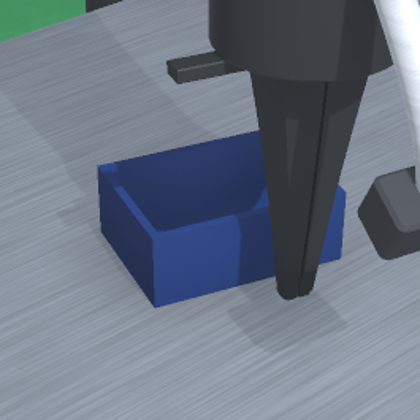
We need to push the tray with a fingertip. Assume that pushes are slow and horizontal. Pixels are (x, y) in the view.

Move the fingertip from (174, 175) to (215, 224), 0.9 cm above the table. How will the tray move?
It slides along with almost no turn.
